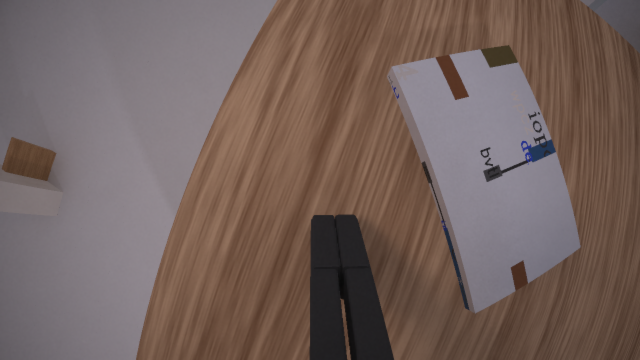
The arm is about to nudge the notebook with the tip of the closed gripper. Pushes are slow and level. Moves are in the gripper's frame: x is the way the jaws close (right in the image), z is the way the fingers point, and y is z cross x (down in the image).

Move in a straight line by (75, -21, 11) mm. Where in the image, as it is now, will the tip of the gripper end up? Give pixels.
(473, 181)

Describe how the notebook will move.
It slides along with almost no turn.
